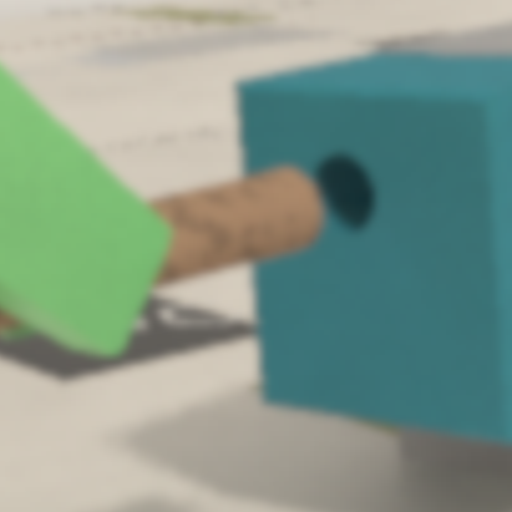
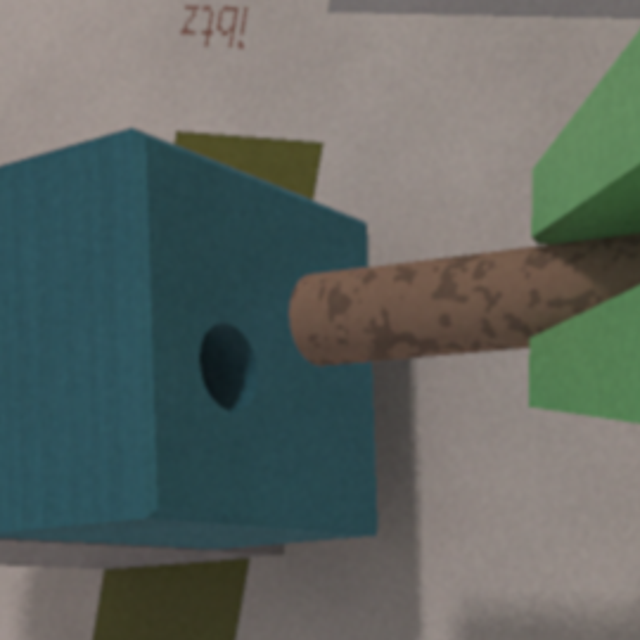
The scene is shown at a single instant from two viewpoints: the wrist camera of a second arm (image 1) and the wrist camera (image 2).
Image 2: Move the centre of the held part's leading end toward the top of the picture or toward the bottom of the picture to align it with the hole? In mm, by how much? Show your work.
Tip at (317, 320), hole at (229, 367)
Gap along the axis ≈ 11.1 mm
Pushed straight in, it lands at (223, 337)
Its miss has a component of 30.8 px toward the top of the picture
Scale that way ≈ 10.79 px/mm
Offset = 30.8 / 10.79 = 2.9 mm
Answer: Down, 2.9 mm
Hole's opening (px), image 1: (343, 193)
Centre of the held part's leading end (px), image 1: (292, 208)
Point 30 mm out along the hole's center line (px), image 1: (133, 252)
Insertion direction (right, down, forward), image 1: [0.58, -0.22, 0.78]
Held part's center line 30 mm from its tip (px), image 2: (618, 288)
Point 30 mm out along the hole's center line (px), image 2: (504, 321)
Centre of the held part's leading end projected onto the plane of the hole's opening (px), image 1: (363, 188)
